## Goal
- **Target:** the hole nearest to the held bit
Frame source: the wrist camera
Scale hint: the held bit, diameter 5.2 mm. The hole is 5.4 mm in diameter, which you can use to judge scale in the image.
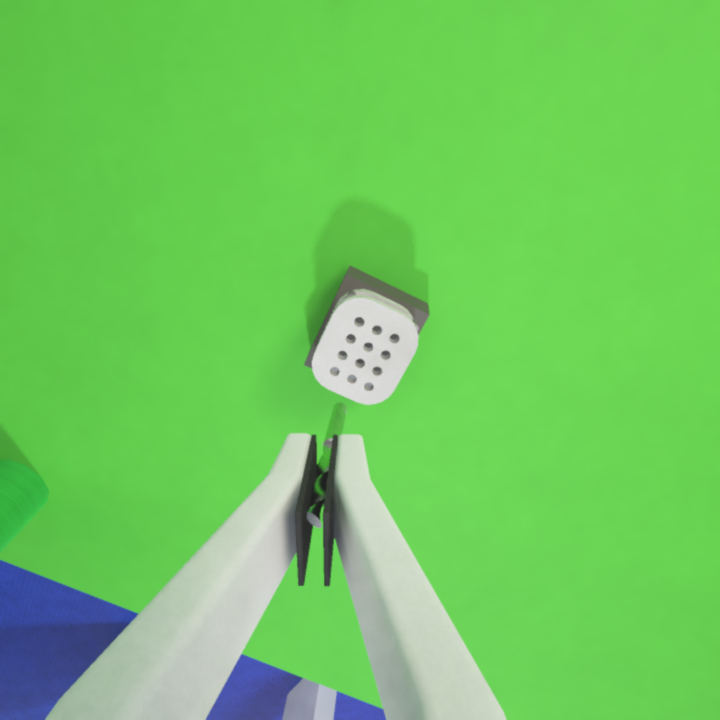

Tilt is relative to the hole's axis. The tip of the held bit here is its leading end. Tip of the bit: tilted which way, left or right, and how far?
2° to the right
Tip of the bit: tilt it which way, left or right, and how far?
2° to the left
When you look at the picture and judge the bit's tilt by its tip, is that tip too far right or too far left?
The tip is too far right.
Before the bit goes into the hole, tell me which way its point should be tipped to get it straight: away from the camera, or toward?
Toward
